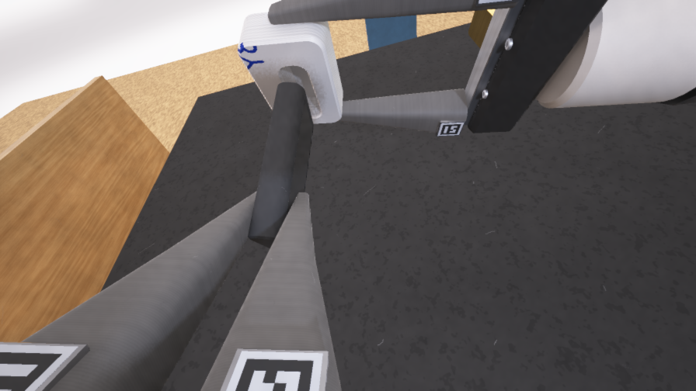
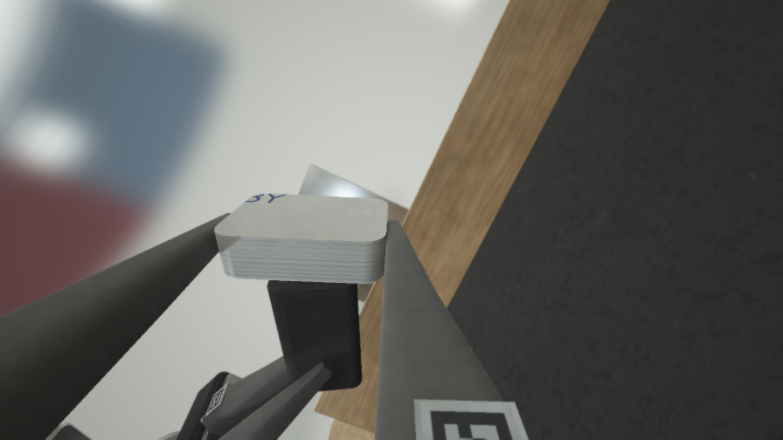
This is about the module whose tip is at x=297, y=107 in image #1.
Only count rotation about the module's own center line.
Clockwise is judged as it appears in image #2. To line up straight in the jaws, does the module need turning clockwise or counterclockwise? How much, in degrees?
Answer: 2° counterclockwise
